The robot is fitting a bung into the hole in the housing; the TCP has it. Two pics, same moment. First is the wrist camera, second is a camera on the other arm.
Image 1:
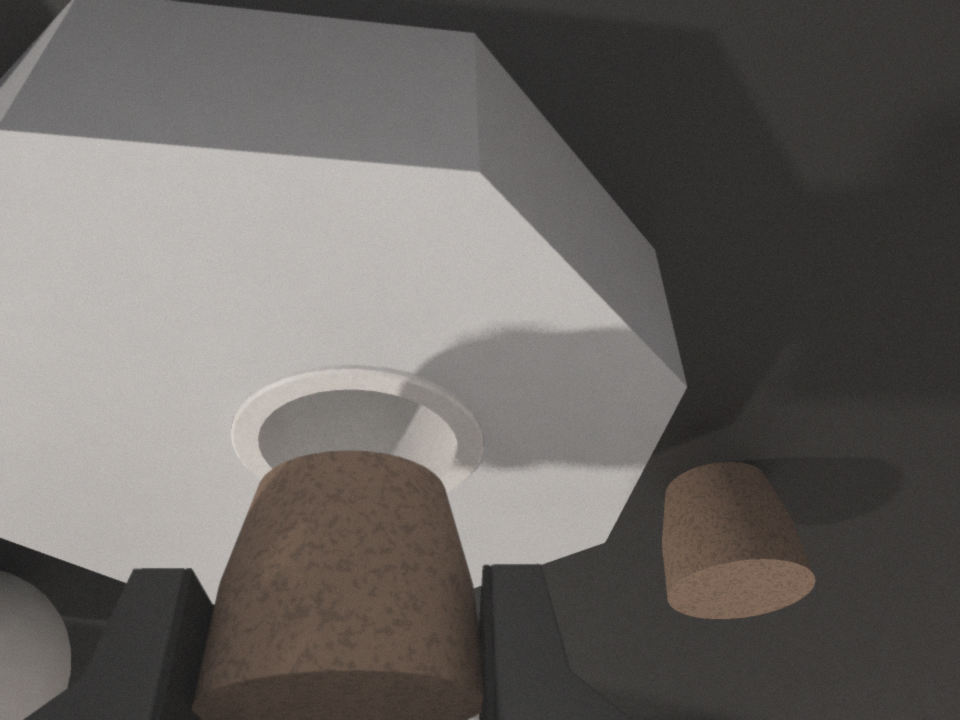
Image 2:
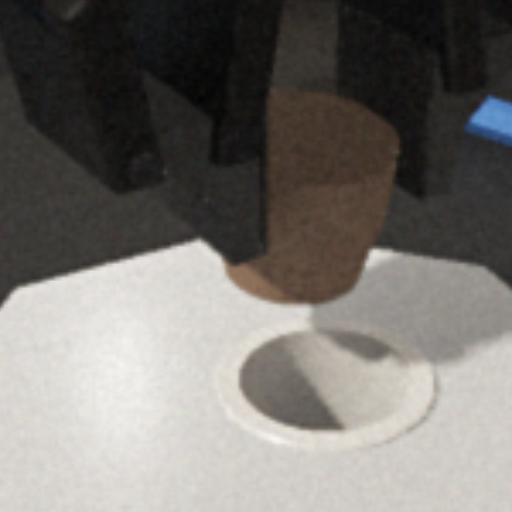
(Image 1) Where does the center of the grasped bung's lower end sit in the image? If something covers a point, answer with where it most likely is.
(353, 496)

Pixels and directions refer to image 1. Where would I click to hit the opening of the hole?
(359, 449)

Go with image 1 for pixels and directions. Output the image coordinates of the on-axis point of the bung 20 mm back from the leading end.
(345, 671)

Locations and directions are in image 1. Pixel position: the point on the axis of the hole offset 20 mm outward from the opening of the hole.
(347, 584)

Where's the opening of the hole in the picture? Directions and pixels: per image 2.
(326, 378)

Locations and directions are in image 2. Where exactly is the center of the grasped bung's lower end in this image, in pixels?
(292, 266)

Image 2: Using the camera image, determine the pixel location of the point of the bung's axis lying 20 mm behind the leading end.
(301, 157)

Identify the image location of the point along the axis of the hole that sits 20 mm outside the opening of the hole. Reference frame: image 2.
(329, 271)

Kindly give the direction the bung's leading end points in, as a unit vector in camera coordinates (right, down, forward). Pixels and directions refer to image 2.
[-0.10, 0.82, 0.56]

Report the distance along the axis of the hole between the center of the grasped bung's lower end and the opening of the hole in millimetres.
14.3 mm

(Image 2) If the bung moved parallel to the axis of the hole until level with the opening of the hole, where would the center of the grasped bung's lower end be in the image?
(291, 339)

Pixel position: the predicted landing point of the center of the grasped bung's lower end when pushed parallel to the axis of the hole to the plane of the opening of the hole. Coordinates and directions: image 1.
(361, 399)

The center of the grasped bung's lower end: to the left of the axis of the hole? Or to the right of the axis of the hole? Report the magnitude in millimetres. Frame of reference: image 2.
Left, 5.8 mm

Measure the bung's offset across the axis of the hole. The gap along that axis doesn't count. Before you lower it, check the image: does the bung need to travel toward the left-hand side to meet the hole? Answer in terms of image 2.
No

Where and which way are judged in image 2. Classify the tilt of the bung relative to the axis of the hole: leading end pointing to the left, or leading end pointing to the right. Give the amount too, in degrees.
Left, 3°

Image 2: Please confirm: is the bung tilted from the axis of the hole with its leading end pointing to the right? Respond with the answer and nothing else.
No

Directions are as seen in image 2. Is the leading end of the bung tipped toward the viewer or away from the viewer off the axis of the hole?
Away

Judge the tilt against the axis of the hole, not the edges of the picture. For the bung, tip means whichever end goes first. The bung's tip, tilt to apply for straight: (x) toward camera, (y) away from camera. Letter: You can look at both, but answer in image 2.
x

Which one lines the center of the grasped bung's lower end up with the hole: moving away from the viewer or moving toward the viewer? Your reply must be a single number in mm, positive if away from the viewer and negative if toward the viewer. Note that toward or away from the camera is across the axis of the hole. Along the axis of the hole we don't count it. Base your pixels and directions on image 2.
-10.4
